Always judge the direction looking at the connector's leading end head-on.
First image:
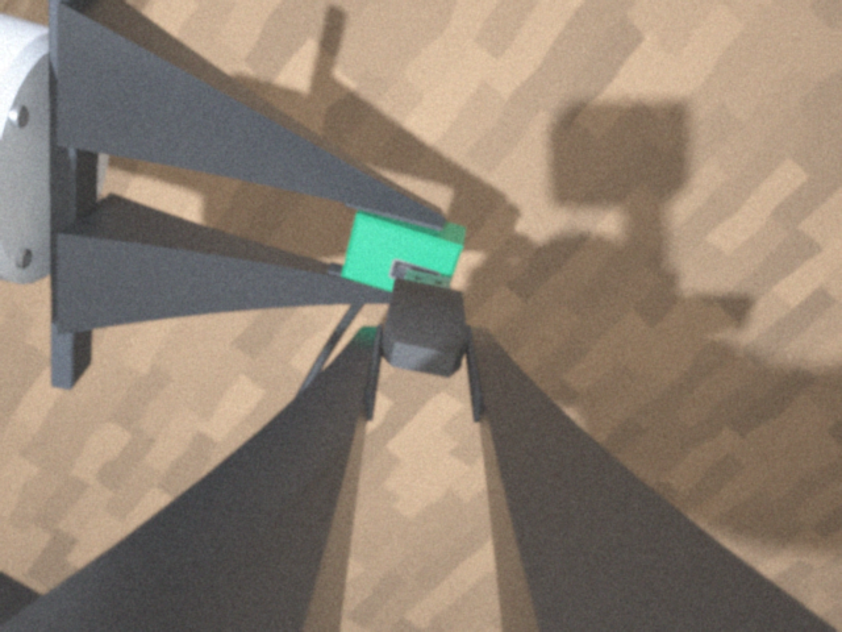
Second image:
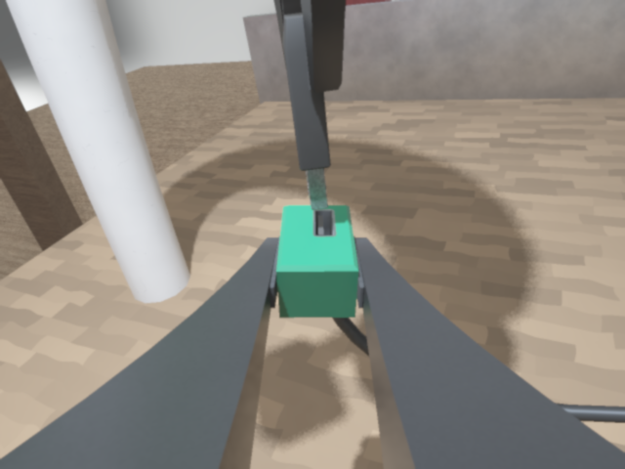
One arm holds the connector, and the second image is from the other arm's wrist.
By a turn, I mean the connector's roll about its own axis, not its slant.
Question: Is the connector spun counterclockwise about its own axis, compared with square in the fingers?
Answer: Yes
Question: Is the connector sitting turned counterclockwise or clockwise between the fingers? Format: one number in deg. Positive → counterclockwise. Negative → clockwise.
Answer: 11
